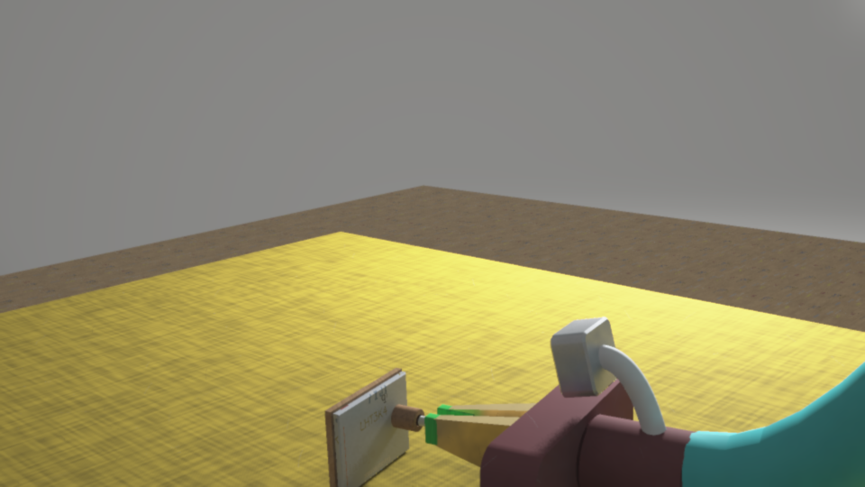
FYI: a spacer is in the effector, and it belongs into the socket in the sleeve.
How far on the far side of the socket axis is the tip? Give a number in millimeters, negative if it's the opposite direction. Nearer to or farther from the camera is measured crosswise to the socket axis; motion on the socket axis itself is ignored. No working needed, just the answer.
0.1
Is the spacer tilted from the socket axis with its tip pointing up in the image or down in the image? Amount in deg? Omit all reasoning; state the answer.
0 degrees
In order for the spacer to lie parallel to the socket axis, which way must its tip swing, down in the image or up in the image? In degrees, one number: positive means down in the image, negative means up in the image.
0
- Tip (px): (420, 420)
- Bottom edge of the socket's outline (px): (418, 425)
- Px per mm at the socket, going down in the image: 1.5
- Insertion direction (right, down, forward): [-0.86, -0.08, 0.50]
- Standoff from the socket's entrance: 1.2 mm
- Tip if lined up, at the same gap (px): (420, 420)
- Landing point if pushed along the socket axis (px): (419, 420)
